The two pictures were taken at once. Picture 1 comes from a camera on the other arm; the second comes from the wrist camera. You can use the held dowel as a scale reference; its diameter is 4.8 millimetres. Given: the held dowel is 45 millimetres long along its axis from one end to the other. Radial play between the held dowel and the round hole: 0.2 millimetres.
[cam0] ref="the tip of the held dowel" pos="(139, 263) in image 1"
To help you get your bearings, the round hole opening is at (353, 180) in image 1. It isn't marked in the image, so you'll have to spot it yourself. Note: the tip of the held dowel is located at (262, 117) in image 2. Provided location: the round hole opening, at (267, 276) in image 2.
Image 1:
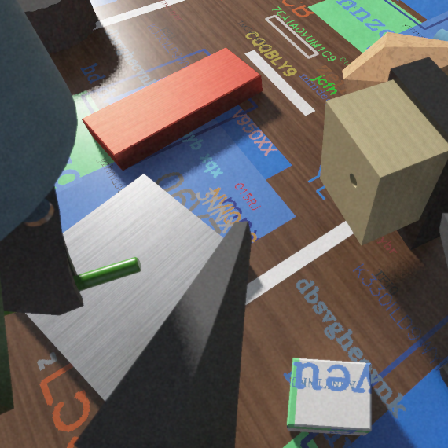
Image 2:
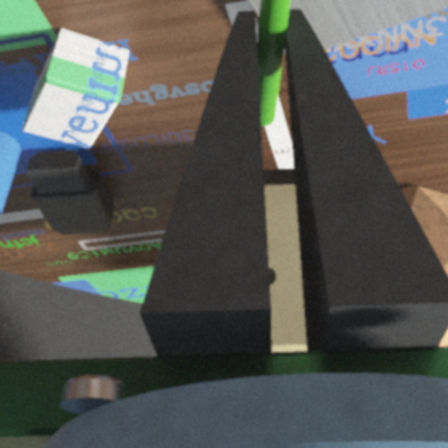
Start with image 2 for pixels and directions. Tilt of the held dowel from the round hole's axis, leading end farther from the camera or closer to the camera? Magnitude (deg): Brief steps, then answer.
If it were straight, the held dowel would be seen about 36° from end-on
It's seen about 37° from end-on
Its back end leans 37 - 36 = 1° farther from the camera, so its leading end points closer to the camera
=> closer, 1°
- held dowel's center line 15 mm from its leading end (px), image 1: (85, 281)
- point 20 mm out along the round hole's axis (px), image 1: (301, 200)
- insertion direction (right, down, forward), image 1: [0.89, -0.35, 0.30]
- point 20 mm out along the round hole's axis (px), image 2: (266, 243)
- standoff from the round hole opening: 73.4 mm
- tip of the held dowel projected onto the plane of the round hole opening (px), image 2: (266, 276)
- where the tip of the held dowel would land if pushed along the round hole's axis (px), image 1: (353, 180)

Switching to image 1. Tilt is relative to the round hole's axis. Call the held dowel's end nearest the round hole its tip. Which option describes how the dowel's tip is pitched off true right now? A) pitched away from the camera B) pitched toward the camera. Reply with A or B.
B

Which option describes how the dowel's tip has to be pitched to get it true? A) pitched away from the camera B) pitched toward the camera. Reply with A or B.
A
